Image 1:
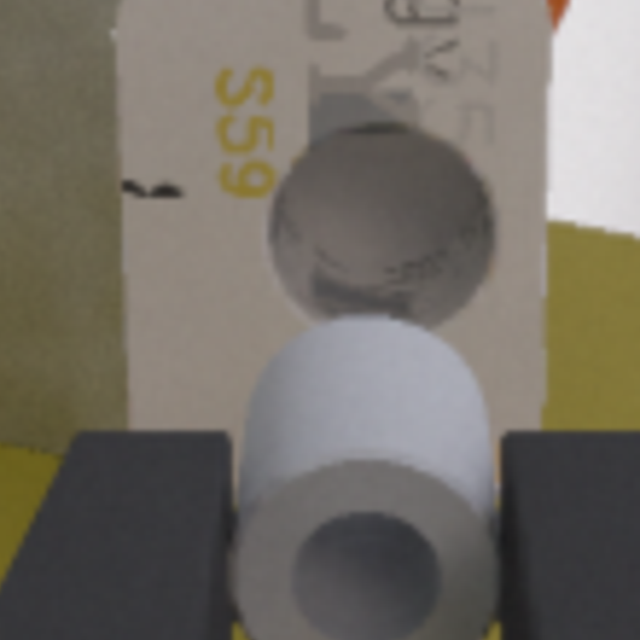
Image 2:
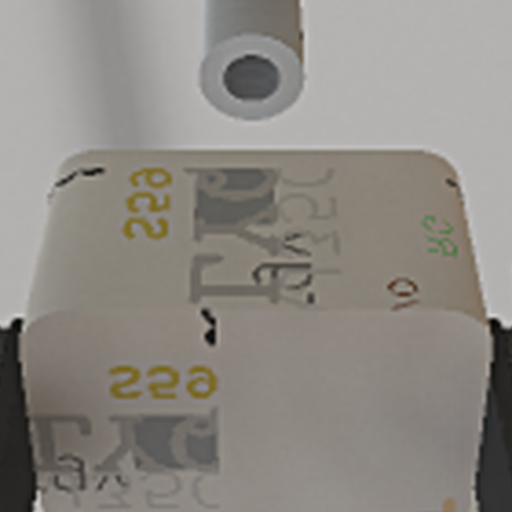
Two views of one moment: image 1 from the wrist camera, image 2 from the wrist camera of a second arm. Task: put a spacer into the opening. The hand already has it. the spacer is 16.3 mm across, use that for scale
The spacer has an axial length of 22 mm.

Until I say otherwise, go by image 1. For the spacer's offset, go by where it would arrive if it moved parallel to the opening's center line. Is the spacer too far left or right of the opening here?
left
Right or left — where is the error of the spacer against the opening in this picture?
Left
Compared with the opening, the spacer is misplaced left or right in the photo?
Left
